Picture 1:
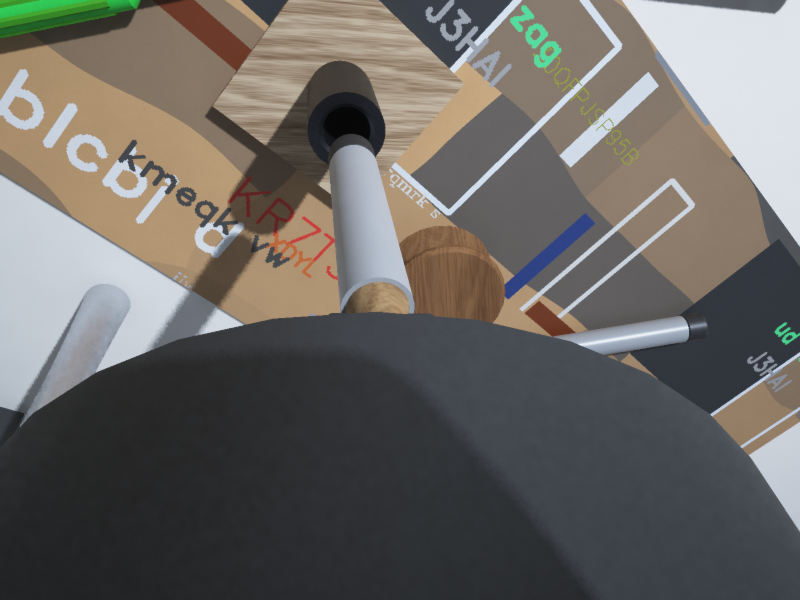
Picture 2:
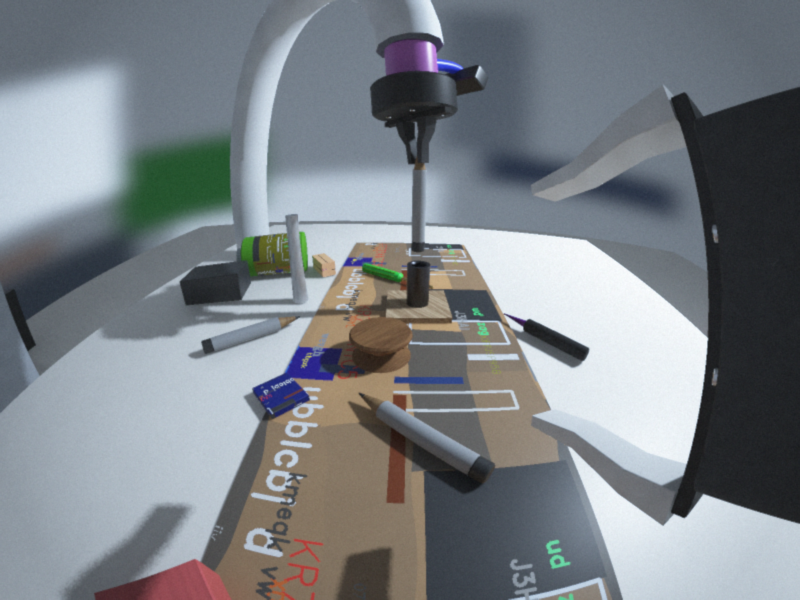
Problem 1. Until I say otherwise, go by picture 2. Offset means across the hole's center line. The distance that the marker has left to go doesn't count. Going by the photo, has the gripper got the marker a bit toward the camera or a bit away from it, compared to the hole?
A bit toward the camera, 2 mm.
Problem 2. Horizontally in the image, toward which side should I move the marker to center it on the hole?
The right.
